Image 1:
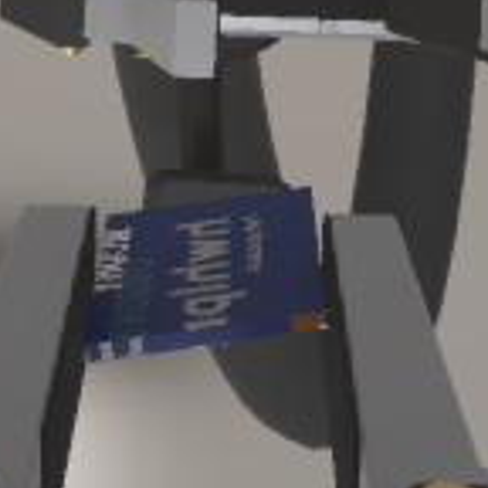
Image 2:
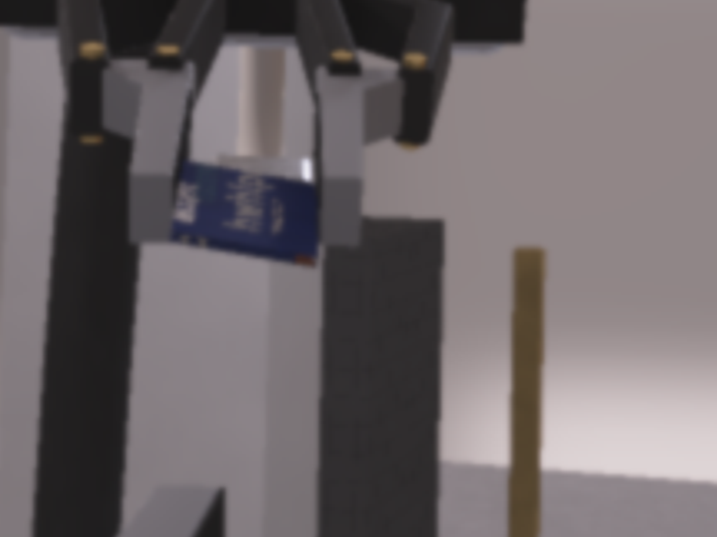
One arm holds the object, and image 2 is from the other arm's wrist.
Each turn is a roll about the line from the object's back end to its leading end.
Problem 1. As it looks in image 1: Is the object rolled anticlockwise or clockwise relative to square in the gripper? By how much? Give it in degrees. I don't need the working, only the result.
10° anticlockwise
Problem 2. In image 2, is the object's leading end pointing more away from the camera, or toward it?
toward
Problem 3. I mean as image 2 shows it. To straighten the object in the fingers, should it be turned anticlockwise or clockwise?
anticlockwise
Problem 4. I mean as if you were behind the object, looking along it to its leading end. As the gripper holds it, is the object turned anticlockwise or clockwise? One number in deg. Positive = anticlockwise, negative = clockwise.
+10
